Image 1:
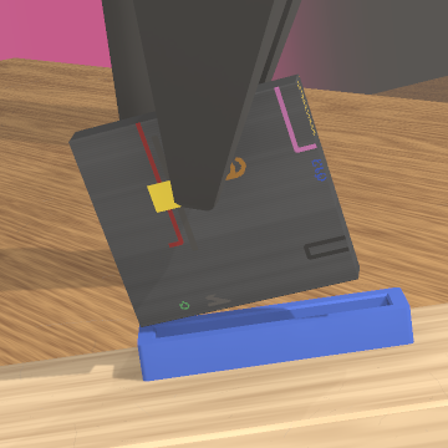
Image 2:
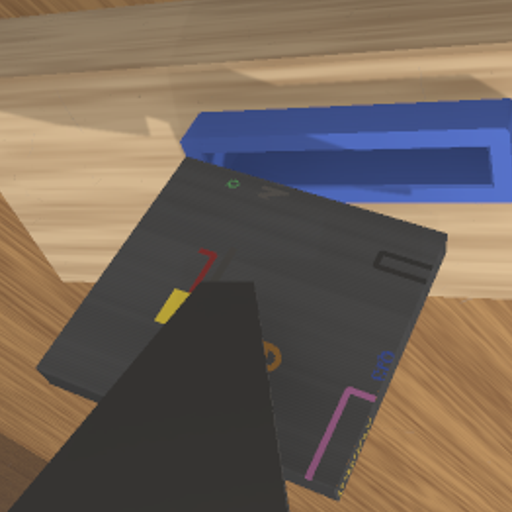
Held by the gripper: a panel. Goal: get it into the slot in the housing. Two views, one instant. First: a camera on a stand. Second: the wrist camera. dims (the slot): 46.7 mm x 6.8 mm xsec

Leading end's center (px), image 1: [249, 298]
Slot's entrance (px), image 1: [272, 315]
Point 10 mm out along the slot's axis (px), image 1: [265, 267]
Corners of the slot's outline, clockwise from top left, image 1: [155, 326], [385, 294], [390, 304], [155, 337]
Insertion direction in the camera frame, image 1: [0.13, 0.97, 0.23]
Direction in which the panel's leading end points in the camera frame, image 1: [0.30, 0.89, 0.36]
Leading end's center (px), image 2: [312, 202]
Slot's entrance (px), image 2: [341, 170]
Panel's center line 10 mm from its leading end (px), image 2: [284, 250]
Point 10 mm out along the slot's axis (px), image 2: [323, 211]
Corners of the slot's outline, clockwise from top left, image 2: [203, 155], [487, 148], [491, 185], [218, 188]
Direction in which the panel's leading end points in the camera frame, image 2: [0.39, -0.79, 0.48]
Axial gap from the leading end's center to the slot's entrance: 5.0 mm
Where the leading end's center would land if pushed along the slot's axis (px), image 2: [321, 182]
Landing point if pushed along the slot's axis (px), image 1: [252, 322]
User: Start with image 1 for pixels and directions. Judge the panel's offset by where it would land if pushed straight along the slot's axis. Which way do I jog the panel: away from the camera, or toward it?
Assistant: away
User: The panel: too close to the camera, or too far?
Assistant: Too close
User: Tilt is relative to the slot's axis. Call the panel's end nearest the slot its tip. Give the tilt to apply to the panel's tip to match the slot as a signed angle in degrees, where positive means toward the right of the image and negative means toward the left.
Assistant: -11°
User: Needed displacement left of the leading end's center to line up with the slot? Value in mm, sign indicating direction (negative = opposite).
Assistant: -4.0
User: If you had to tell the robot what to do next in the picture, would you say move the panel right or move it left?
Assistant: I'd say move it right.
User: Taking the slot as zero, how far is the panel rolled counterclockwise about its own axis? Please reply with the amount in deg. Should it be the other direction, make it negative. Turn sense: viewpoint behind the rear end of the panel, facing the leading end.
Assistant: -12
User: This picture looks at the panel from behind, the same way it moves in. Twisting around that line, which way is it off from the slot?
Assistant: Clockwise.
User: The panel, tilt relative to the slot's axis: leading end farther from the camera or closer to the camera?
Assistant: Farther
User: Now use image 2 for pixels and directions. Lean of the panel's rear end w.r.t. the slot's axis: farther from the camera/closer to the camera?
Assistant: Farther
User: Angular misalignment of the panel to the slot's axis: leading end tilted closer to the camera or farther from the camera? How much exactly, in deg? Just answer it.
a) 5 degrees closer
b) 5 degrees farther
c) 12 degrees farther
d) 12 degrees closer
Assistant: d
